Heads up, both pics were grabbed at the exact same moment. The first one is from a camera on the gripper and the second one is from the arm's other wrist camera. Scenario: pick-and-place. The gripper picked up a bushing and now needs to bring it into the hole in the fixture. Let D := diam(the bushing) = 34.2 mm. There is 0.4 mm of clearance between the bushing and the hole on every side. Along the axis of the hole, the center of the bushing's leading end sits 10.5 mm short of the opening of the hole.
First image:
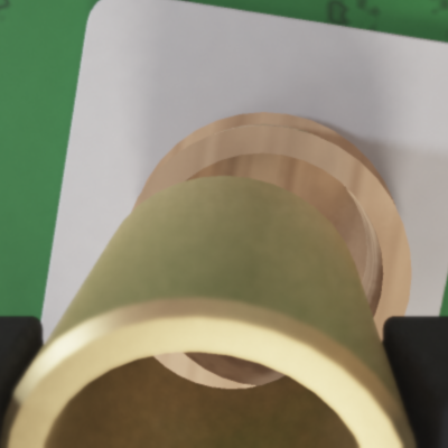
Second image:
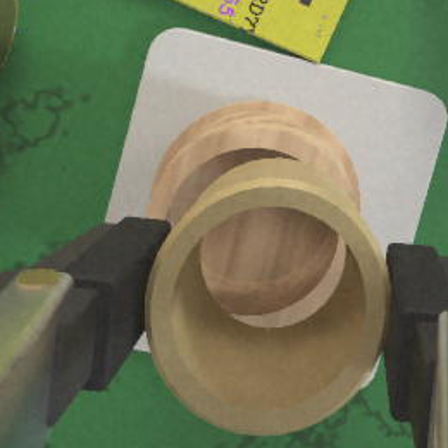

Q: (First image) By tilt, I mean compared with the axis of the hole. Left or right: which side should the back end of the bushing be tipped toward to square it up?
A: Left
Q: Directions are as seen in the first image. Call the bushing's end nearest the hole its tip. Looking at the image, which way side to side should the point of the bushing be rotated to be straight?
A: Right
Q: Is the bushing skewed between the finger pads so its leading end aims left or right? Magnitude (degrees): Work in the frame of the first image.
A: Right, 5°
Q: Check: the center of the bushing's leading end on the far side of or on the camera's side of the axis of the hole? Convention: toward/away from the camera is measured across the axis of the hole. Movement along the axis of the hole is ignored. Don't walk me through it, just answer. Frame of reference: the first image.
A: Far side
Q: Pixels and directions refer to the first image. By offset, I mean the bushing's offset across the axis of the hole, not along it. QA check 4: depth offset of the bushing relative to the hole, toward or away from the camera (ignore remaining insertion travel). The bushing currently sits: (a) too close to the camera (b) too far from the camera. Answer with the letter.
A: b
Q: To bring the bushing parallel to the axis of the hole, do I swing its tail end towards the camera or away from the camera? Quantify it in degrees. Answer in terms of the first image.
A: Towards, 11°
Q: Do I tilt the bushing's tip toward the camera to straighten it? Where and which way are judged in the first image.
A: No.
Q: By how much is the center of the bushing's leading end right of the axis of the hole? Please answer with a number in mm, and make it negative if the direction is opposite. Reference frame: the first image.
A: -4
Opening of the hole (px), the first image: [262, 271]
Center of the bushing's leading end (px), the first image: [227, 300]
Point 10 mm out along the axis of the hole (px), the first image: [260, 292]
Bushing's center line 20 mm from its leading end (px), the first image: [213, 408]
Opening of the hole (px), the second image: [252, 232]
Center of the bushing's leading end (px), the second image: [273, 251]
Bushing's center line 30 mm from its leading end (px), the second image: [270, 305]
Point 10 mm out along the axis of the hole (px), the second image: [249, 255]
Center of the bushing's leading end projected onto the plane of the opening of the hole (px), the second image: [275, 228]
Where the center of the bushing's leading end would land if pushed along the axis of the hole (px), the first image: [232, 277]
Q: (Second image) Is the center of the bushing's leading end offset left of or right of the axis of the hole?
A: Right
